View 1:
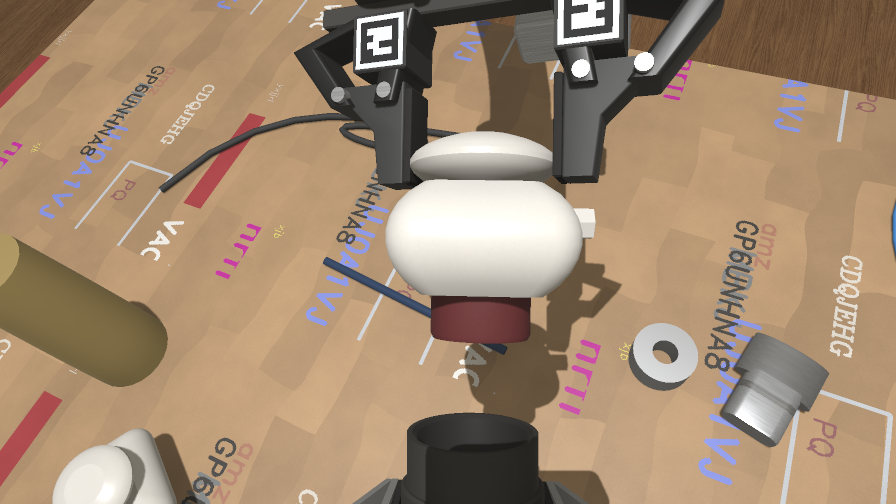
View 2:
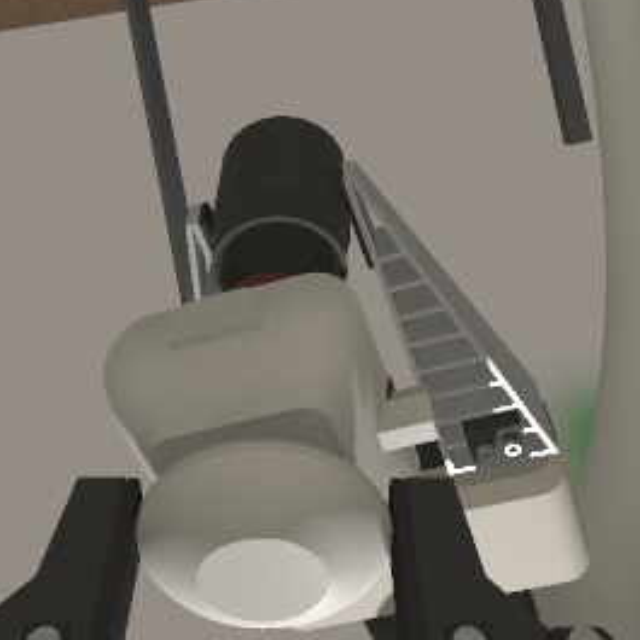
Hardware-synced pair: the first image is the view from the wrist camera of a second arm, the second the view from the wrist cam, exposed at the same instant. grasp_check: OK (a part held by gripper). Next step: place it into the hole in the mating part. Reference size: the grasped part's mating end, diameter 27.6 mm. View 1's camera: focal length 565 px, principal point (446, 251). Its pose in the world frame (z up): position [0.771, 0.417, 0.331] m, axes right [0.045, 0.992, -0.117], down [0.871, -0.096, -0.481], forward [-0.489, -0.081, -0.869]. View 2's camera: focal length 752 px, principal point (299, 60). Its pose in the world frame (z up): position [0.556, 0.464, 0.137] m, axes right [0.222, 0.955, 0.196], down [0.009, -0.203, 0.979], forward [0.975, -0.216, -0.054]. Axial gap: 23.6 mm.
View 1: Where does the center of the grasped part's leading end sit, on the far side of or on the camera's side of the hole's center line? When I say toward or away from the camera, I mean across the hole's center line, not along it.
far side
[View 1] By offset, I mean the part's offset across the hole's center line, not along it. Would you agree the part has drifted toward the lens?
No
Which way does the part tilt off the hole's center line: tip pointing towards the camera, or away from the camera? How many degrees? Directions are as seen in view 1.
towards, 2 degrees
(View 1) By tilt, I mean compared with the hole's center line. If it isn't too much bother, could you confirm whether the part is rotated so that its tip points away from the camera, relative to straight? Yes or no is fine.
No
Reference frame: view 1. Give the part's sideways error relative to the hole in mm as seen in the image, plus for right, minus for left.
+2 mm
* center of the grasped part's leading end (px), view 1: (480, 337)
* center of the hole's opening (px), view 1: (472, 430)
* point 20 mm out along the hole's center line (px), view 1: (472, 355)
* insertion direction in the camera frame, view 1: [0.00, 1.00, 0.00]
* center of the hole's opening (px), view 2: (279, 271)
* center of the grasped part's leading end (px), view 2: (273, 320)
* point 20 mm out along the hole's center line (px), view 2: (276, 332)
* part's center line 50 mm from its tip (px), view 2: (264, 548)
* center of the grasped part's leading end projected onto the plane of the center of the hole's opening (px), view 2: (277, 248)
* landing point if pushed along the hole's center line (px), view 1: (479, 422)
